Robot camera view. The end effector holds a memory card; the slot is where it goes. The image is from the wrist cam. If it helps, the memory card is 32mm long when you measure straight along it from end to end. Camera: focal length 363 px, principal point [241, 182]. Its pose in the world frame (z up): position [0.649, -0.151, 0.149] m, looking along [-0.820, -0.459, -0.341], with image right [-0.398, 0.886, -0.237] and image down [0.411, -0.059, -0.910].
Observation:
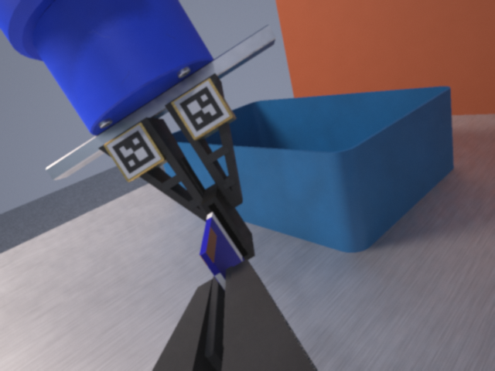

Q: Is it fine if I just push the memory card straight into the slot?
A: Yes. It's lined up and straight, so slide it straight in.
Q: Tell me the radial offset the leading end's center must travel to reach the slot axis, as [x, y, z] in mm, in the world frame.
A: [0.0, 0.0, 0.0]
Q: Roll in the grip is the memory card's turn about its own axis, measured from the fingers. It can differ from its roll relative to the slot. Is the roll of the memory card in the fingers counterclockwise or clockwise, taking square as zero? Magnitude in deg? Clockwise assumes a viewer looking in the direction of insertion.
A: 0°
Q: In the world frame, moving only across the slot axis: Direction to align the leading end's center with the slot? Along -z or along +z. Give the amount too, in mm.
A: 0 mm
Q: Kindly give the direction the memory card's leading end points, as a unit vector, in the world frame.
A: [-0.89, -0.45, -0.10]
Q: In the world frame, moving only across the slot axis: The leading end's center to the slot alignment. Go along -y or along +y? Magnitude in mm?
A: 0 mm
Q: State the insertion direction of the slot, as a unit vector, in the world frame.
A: [-0.89, -0.45, -0.10]
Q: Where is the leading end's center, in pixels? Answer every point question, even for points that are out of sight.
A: [228, 240]
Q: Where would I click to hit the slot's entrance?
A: [228, 230]
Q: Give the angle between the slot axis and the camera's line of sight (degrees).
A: 22
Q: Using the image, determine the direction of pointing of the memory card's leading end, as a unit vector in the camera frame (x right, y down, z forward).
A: [-0.02, -0.24, 0.97]
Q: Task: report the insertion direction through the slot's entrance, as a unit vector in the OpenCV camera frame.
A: [-0.02, -0.24, 0.97]
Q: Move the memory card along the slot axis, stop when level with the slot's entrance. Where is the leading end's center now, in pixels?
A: [228, 230]
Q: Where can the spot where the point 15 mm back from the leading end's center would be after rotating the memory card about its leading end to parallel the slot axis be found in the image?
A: [227, 259]
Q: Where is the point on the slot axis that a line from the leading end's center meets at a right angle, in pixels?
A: [228, 240]
